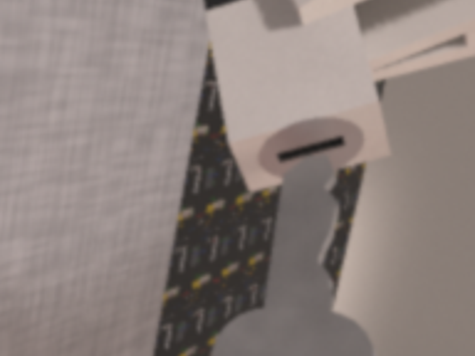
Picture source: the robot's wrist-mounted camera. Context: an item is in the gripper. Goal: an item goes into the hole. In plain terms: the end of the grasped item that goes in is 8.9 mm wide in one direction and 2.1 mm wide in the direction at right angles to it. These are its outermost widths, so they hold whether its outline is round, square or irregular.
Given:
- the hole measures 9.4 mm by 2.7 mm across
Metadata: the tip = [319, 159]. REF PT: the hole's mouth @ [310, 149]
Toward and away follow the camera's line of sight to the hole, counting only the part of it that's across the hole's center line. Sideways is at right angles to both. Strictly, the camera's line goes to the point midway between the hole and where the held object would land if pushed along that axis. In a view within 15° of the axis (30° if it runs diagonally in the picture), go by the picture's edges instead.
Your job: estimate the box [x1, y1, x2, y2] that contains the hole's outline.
[276, 134, 345, 162]
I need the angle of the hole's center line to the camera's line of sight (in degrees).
56
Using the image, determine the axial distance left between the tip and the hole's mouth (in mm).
2.8
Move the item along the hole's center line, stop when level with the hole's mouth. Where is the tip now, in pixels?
[315, 143]
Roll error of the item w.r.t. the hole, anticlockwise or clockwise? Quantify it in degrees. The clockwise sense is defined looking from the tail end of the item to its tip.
1 degree clockwise
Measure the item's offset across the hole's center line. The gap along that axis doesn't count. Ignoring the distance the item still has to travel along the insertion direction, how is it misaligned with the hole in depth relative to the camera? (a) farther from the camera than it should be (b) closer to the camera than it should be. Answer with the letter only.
b
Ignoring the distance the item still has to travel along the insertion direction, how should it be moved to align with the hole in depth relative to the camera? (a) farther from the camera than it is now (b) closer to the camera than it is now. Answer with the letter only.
a
